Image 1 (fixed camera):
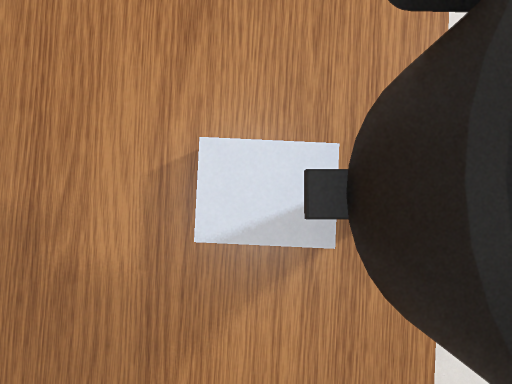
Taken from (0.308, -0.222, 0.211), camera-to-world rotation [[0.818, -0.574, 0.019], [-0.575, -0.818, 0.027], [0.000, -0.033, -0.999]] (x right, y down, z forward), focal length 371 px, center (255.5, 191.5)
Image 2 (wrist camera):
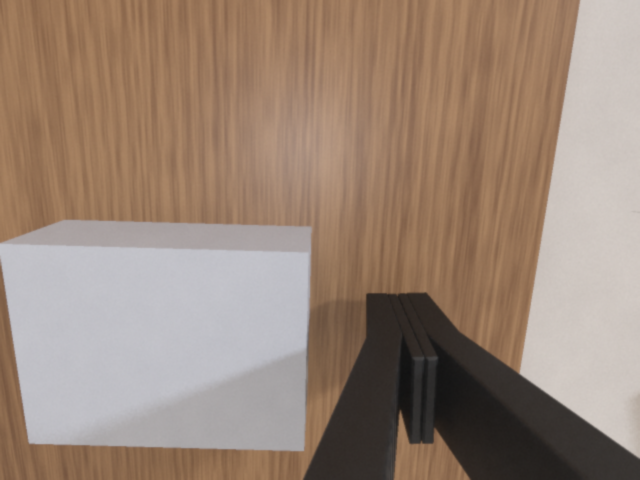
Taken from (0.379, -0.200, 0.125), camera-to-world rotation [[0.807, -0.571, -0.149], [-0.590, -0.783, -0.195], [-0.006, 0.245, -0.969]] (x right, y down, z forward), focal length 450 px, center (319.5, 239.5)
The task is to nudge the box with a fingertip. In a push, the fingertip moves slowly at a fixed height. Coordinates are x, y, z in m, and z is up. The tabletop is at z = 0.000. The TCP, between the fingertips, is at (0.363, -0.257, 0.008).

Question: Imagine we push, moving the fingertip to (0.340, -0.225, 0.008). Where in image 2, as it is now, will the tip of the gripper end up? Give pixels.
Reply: (260, 285)

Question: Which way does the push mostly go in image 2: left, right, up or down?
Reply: left

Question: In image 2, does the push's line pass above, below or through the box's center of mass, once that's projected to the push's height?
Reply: Above it

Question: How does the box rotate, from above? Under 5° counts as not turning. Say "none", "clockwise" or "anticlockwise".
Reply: anticlockwise
